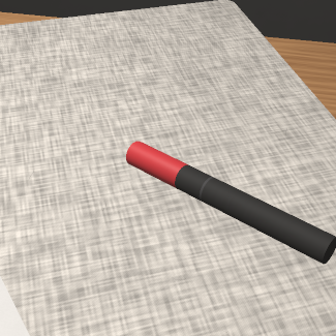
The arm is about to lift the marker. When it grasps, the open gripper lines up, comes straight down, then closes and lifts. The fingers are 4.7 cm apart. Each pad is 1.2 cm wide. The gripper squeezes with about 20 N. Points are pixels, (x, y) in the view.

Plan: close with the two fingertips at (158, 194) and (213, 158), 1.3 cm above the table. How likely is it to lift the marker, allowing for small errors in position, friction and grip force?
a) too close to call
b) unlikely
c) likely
a
